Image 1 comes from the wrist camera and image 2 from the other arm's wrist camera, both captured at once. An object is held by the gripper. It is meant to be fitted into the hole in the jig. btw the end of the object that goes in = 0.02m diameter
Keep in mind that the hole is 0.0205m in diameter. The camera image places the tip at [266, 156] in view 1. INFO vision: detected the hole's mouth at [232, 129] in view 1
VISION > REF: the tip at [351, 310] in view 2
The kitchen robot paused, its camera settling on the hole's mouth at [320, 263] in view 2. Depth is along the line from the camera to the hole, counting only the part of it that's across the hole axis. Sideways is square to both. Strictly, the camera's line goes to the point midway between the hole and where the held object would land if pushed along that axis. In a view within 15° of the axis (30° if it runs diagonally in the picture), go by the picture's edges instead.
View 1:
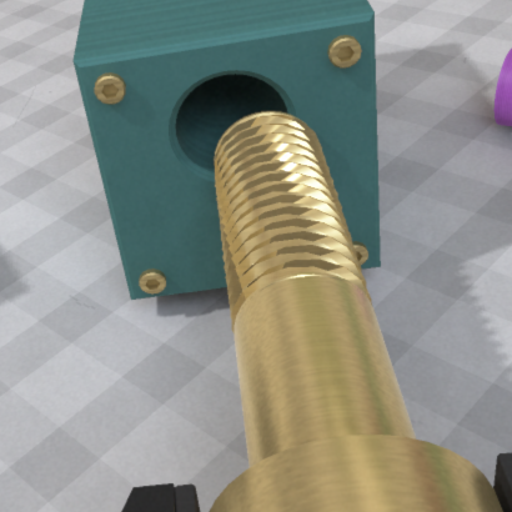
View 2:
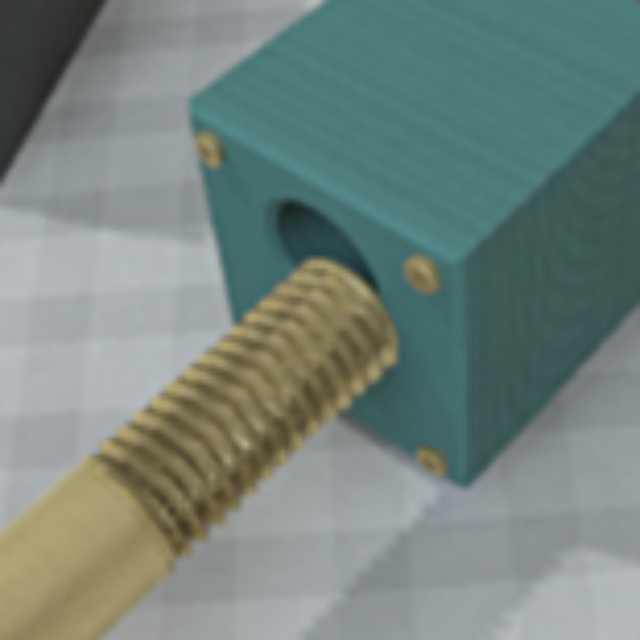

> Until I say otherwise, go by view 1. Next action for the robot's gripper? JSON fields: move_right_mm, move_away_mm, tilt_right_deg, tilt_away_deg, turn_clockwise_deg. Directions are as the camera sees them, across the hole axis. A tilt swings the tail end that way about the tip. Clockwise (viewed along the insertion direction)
{"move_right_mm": -5.0, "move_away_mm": -6.9, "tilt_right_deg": 0, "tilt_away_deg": 0, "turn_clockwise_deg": 0}
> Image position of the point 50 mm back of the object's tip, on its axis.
[308, 345]
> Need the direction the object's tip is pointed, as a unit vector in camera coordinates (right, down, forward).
[0.00, -0.57, 0.82]
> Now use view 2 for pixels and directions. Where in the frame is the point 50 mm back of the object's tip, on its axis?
[103, 537]
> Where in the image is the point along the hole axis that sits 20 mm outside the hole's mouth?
[224, 347]
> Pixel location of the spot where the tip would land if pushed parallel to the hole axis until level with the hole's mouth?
[352, 310]
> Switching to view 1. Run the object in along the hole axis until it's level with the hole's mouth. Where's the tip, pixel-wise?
[266, 156]
